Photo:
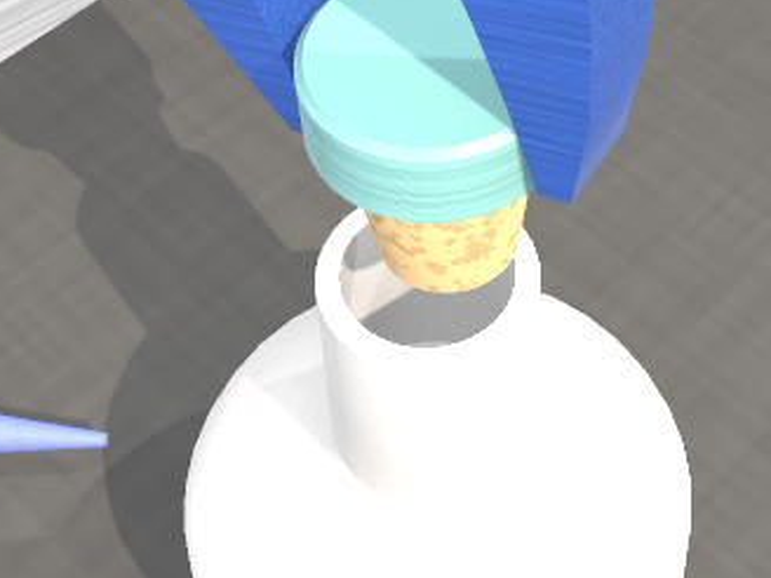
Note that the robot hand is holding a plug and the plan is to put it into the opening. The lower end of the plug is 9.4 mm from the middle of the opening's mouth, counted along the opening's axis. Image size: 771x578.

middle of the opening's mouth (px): (427, 272)
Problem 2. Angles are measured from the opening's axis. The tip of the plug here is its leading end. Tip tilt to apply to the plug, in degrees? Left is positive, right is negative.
+2°
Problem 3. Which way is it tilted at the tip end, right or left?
right
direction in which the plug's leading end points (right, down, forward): [0.04, 0.73, 0.68]
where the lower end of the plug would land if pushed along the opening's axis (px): (450, 282)
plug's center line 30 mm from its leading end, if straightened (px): (442, 63)
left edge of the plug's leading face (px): (378, 240)
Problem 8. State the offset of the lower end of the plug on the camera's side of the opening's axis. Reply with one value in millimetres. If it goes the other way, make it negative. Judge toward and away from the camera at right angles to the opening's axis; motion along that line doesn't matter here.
+2
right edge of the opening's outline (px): (515, 268)
